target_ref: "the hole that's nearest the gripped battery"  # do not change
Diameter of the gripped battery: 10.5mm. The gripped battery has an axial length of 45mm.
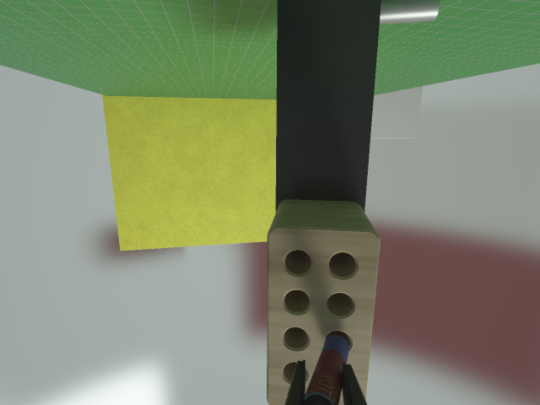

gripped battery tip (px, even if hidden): (336, 346)
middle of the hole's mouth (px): (337, 342)
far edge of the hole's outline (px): (339, 353)
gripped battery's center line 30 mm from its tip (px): (326, 385)
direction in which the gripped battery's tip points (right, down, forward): [0.33, 0.02, 0.94]
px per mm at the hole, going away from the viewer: 2.0
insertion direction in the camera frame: [0.12, -0.23, 0.97]
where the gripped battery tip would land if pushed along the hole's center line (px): (336, 344)
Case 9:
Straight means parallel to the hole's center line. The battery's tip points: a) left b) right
b
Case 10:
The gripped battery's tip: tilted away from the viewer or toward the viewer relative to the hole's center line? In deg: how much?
away, 16°
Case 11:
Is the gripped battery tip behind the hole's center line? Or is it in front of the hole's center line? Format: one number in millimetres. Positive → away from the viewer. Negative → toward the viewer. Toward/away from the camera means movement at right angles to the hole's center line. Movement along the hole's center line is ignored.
0.6
